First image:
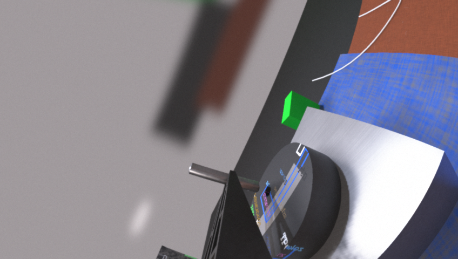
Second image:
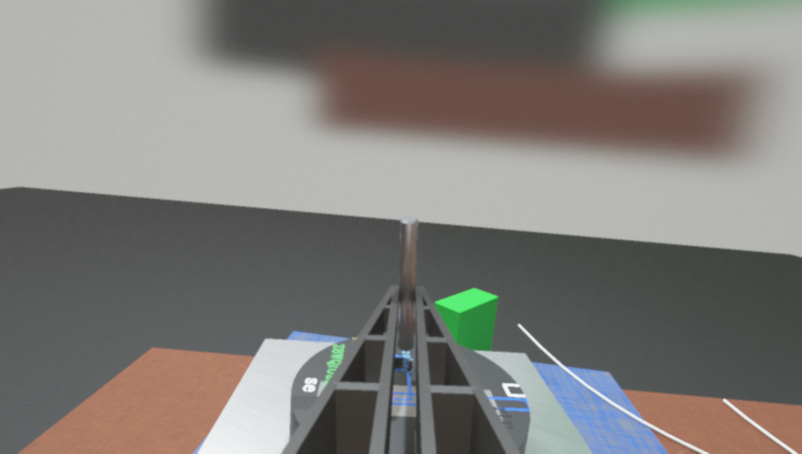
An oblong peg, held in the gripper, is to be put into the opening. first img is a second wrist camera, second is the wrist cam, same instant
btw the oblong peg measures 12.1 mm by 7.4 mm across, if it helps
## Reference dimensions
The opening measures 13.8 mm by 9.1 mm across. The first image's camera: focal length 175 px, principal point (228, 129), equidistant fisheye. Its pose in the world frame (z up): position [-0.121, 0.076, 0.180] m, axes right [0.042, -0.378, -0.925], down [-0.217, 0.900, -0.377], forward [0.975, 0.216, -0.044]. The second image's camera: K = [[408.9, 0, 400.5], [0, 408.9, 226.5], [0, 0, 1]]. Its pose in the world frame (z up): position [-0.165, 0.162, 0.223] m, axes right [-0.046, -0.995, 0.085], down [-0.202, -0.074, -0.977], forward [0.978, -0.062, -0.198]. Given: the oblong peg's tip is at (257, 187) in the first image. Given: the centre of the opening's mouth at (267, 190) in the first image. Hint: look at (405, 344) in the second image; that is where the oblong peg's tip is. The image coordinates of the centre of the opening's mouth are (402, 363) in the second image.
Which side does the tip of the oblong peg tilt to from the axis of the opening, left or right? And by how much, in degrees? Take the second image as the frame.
Right, 3°
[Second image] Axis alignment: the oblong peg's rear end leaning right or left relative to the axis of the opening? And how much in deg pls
Left, 3°
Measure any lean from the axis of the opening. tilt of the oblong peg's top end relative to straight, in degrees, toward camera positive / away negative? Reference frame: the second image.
+4°
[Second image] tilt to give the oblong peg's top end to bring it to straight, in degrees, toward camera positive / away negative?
-4°
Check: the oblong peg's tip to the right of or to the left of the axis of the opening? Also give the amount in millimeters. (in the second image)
Right, 0.9 mm
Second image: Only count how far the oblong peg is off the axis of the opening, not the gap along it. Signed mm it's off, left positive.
-0.9 mm
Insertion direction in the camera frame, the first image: [0.92, 0.38, 0.04]
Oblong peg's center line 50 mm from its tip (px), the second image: (408, 243)
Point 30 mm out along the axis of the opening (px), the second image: (407, 304)
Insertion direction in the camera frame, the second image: [-0.08, 0.98, 0.20]
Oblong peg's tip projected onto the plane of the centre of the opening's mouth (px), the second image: (403, 364)
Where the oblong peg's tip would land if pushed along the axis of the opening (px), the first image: (268, 190)
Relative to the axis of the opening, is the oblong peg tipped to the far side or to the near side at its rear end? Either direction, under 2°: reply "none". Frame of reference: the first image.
none
